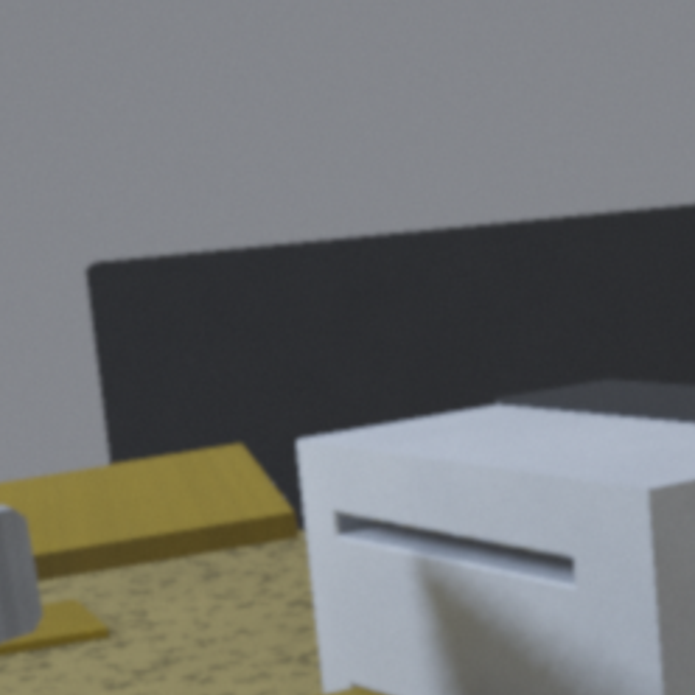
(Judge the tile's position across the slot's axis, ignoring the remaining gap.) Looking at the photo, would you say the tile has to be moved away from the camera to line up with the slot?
Yes
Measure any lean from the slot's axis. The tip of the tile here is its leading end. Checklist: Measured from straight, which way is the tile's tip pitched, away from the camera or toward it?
The tip is pitched 21° toward the camera.
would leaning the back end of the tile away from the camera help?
no
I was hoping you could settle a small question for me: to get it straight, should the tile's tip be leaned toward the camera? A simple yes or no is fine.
No
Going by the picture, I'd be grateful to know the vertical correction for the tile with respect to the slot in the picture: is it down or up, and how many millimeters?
Down, 11.0 mm
